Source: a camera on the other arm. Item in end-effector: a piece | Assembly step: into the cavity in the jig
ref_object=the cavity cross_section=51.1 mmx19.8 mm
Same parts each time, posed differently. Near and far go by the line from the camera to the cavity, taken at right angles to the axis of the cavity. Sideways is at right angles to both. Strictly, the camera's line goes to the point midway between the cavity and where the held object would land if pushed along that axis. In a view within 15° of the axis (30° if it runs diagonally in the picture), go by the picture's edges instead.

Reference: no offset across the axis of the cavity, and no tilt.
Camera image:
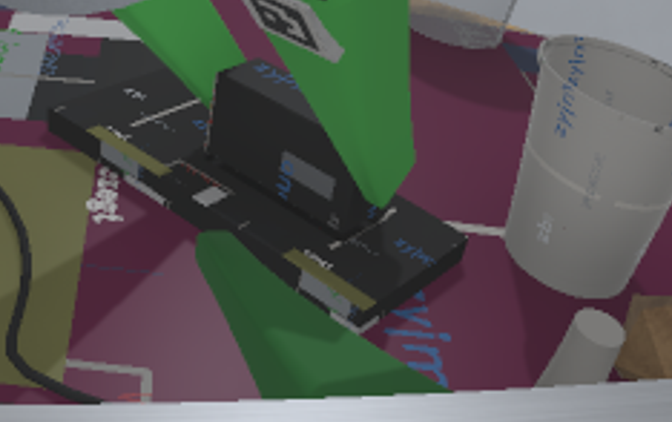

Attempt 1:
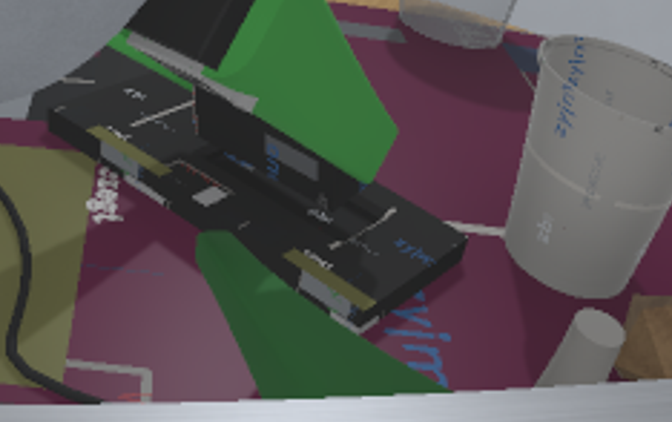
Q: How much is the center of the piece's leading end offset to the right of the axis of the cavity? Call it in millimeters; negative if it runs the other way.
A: -3.6
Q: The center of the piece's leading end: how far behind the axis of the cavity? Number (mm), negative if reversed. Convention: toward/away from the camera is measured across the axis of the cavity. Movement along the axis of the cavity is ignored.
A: 1.9
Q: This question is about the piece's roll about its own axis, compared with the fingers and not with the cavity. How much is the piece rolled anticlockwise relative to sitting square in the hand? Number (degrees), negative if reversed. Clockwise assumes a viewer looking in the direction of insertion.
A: 0
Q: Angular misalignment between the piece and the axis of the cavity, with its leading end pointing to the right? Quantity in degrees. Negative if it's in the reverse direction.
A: 8
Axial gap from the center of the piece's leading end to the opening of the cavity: 5.8 mm

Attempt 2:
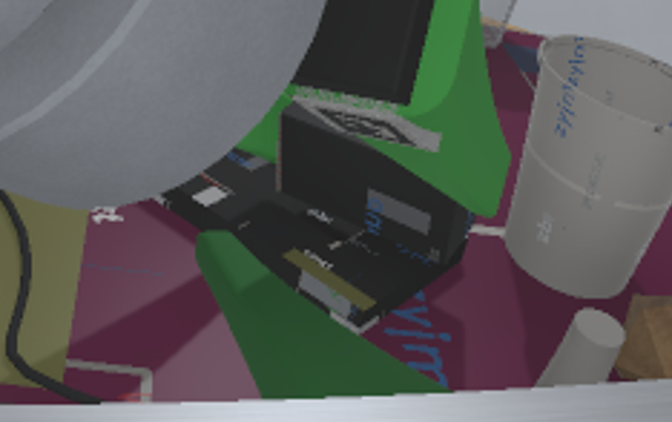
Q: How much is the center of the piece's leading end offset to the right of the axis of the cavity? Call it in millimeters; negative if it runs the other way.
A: 23.9
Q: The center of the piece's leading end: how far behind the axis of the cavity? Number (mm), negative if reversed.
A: -13.5
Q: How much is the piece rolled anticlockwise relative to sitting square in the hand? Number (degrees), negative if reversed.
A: -1
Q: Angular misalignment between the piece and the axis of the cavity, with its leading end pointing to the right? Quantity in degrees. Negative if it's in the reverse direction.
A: 7
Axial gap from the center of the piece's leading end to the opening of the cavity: 6.6 mm

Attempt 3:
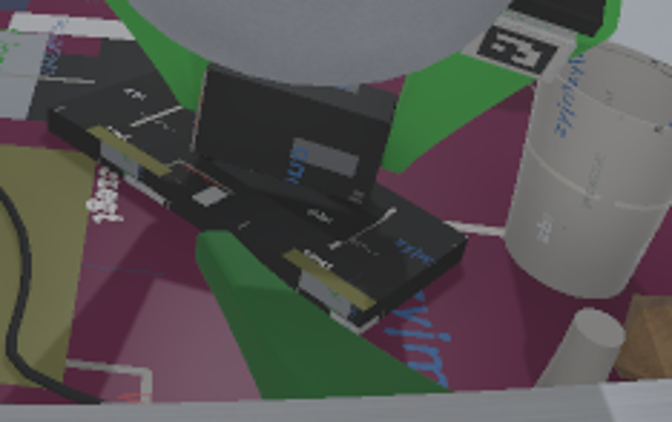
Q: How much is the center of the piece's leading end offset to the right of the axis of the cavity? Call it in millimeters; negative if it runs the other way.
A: -2.7
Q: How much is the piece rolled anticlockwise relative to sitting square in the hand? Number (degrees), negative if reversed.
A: 0
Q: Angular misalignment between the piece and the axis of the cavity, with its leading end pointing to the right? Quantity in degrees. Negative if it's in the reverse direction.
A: -2
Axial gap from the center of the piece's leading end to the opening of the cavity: 5.9 mm

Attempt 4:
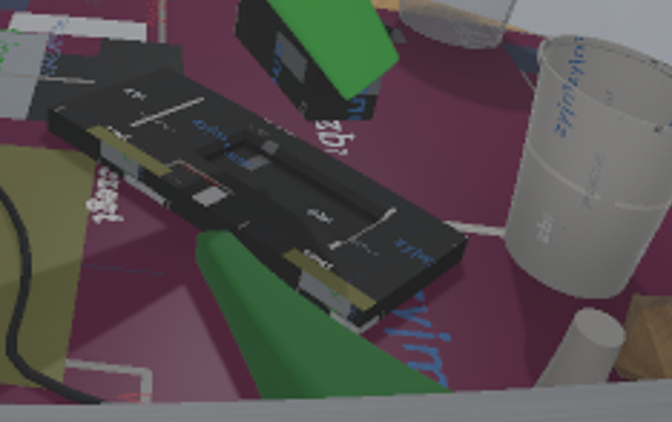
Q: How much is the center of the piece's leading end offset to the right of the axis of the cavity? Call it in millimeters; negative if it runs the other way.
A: -3.4
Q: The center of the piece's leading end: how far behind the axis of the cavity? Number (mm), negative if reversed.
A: 4.0
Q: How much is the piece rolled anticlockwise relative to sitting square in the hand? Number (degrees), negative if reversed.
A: 0
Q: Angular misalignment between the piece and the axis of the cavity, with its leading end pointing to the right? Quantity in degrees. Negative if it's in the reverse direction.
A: -1
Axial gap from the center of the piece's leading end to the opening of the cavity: 30.2 mm

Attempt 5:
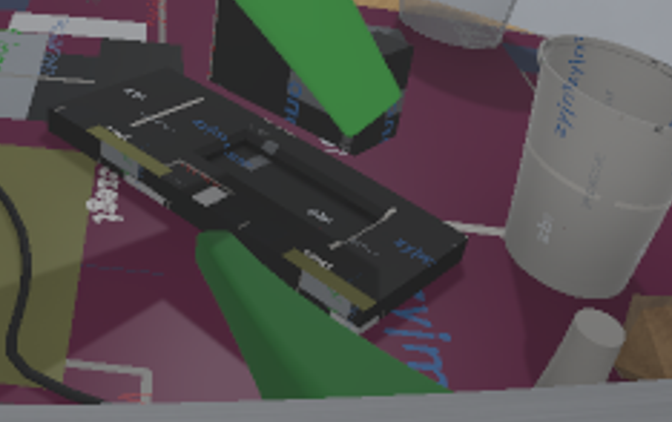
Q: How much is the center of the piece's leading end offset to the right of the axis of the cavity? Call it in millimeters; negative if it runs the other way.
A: -1.6
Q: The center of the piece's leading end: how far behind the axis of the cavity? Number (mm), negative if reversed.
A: -2.5
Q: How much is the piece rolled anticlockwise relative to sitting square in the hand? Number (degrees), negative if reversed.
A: 26
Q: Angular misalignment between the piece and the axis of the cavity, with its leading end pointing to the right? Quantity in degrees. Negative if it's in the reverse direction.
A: 1
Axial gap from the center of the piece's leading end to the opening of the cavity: 23.9 mm

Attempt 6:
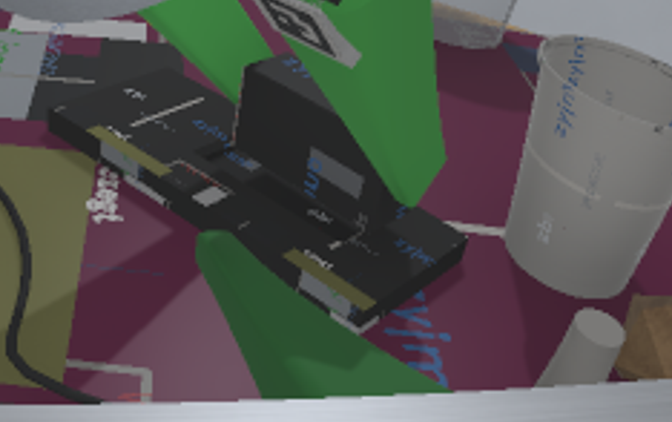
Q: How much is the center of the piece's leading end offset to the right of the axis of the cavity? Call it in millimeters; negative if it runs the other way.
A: 7.4
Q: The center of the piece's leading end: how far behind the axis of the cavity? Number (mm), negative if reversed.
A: -3.9
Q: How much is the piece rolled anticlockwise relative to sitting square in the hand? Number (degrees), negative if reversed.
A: 0
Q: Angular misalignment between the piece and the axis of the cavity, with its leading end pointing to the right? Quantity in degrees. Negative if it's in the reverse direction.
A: 0
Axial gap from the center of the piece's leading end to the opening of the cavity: 5.1 mm

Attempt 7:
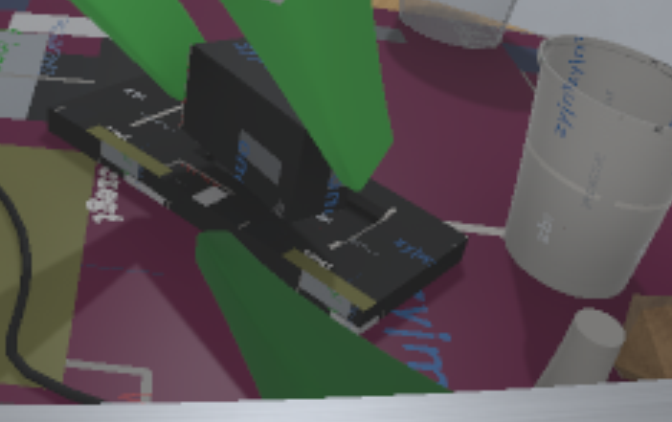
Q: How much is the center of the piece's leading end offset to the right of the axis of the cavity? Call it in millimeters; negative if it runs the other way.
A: -9.5
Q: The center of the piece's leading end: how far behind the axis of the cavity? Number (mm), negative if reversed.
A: -13.0
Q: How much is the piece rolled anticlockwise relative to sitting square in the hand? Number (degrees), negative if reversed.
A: -14
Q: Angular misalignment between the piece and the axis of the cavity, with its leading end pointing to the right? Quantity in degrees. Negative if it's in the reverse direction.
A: 0
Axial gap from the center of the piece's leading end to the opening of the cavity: 9.9 mm
